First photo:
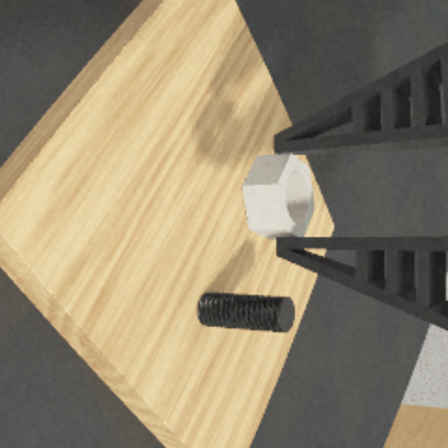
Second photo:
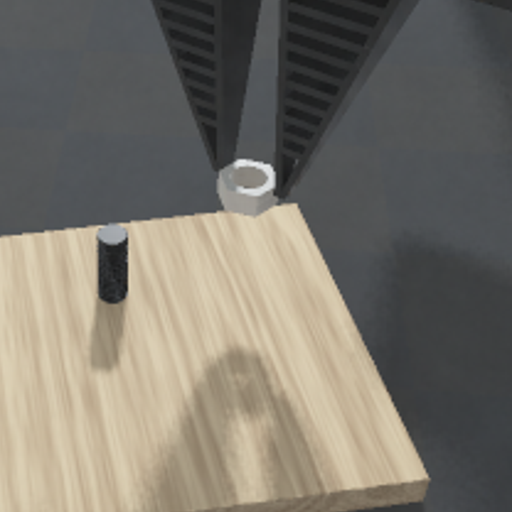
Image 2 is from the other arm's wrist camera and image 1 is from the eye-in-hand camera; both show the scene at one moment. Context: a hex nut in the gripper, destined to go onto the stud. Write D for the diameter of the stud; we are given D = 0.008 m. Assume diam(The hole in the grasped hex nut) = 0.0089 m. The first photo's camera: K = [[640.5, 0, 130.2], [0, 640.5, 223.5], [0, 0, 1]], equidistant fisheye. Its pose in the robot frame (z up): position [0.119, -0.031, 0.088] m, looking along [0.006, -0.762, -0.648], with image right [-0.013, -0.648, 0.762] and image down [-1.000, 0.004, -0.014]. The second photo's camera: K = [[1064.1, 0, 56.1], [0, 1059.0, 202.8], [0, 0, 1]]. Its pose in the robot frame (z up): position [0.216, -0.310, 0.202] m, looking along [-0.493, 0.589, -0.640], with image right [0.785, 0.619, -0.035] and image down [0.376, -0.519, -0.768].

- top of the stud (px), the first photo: (287, 314)
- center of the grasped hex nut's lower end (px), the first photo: (261, 198)
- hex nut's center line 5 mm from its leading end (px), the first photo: (287, 197)
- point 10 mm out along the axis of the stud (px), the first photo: (331, 317)
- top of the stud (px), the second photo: (112, 233)
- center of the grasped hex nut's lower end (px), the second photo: (246, 198)
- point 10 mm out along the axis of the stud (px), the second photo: (112, 202)
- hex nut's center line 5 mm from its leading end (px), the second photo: (248, 183)
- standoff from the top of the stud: 6.7 mm
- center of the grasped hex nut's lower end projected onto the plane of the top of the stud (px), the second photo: (244, 219)
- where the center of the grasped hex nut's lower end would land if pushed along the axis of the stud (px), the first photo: (228, 199)

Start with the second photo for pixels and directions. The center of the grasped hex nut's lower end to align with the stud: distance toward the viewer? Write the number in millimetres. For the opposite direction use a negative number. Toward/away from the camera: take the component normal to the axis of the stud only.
7.9

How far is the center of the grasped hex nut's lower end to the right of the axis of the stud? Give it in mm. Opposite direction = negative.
32.1

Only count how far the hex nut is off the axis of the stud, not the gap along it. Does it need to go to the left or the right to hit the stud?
left
